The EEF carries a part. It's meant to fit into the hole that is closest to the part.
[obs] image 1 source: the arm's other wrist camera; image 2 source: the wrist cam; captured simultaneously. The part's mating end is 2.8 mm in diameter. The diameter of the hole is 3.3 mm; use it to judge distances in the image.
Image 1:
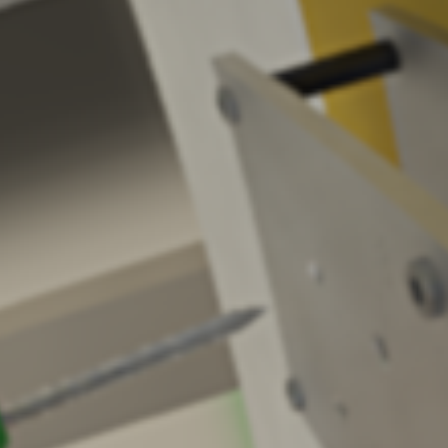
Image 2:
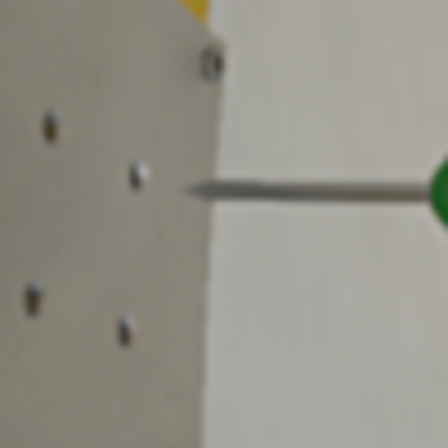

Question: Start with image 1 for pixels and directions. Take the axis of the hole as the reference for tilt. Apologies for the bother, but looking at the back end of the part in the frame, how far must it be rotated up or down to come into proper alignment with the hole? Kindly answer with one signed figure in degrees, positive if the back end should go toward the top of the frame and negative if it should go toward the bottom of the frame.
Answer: +3.9°
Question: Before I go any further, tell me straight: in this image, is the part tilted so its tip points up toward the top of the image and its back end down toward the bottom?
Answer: Yes
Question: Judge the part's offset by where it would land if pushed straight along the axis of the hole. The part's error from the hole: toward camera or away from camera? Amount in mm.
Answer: Toward camera, 1.6 mm.
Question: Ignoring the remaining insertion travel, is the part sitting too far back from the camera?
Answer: No.
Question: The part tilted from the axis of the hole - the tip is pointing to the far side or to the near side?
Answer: Far side
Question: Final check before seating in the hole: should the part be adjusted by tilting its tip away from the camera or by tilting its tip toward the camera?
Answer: It should be adjusted by tilting its tip 3.2° toward the camera.
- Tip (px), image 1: (267, 307)
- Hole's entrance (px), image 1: (315, 274)
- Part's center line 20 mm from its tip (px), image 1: (120, 369)
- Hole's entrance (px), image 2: (138, 178)
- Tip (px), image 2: (182, 190)
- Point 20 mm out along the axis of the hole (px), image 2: (272, 168)
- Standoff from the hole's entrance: 7.6 mm
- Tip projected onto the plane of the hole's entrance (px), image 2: (133, 193)
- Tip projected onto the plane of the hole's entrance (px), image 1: (323, 289)
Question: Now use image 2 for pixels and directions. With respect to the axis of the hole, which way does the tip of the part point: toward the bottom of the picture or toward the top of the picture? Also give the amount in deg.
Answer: Up, 3.9°
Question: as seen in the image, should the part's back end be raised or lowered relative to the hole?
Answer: it should be raised.
